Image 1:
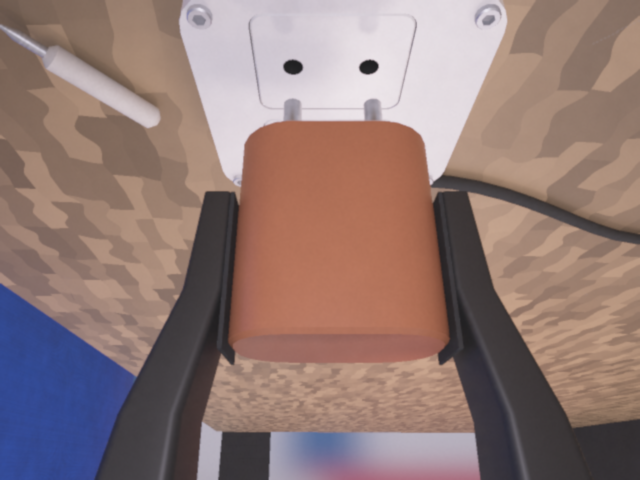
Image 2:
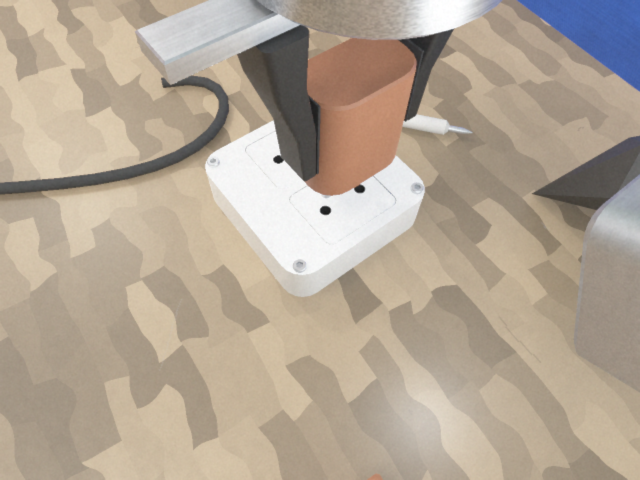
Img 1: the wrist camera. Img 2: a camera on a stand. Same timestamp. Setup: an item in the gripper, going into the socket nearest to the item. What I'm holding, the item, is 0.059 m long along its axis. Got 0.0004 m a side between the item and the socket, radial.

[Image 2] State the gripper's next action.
It's lined up and straight, so push it straight in.
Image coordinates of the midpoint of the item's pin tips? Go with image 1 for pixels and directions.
(332, 103)
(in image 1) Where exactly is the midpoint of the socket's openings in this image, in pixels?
(331, 67)
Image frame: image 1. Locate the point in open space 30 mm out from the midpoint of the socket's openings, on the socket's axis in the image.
(333, 166)
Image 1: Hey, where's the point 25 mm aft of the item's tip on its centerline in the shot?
(334, 192)
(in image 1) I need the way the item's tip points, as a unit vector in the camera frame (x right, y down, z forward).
[0.00, -0.90, 0.44]
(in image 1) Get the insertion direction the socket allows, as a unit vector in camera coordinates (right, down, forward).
[0.00, -0.90, 0.44]
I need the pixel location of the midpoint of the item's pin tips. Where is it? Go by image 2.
(344, 183)
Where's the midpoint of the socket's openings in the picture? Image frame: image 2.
(342, 199)
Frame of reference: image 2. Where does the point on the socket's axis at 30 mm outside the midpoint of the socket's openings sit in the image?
(347, 153)
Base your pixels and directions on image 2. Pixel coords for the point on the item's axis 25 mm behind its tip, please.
(348, 142)
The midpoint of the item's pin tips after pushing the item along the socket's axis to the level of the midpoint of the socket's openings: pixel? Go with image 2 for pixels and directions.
(342, 199)
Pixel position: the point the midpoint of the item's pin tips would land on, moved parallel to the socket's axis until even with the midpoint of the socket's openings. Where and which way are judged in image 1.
(331, 66)
